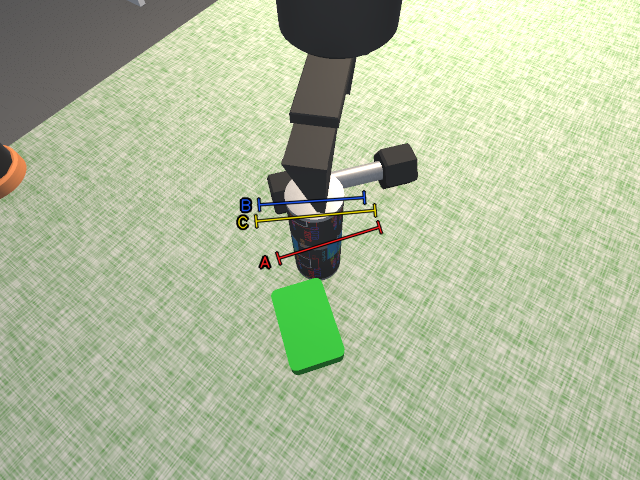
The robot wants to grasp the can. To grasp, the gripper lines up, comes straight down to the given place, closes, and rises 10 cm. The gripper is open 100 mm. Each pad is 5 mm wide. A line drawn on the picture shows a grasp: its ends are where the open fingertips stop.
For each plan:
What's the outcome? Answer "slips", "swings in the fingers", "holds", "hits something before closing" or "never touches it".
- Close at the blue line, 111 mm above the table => holds
